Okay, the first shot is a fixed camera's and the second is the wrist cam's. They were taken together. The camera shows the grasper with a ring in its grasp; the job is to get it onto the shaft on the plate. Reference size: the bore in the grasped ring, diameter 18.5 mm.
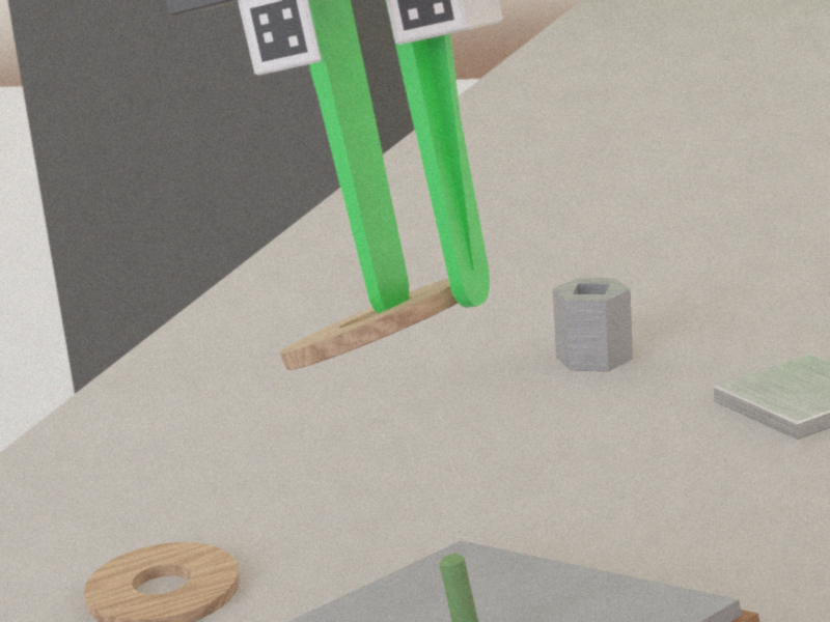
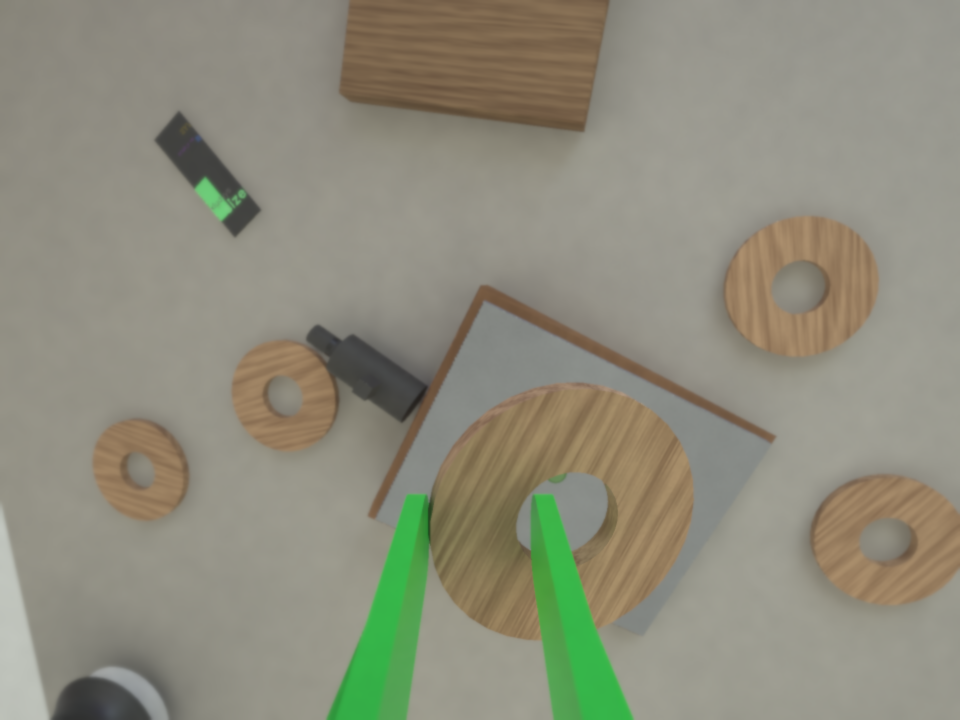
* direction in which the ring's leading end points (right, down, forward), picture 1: [0.38, 0.92, 0.08]
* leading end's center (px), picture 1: (382, 329)
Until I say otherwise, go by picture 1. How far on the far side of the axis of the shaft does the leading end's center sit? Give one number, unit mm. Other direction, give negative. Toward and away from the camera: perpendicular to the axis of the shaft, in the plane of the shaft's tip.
-26.6
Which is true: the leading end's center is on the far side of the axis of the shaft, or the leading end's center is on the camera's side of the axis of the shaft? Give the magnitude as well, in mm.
camera's side, 26.6 mm
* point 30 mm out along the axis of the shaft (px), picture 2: (572, 527)
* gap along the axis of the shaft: 66.2 mm
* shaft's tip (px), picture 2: (556, 474)
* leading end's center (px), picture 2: (559, 509)
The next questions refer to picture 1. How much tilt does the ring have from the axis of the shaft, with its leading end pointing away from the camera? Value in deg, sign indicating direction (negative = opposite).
-6
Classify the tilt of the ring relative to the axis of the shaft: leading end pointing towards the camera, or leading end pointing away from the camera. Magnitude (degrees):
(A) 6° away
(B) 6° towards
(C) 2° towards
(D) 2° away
B
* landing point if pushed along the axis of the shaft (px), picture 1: (442, 597)
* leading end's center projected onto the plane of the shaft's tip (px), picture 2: (528, 396)
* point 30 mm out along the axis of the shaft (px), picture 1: (426, 445)
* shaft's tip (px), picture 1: (450, 557)
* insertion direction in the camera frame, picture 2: [0.00, -0.24, 0.97]
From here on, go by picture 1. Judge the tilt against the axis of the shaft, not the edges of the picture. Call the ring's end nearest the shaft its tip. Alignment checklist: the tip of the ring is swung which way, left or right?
right
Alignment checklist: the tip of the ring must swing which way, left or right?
left
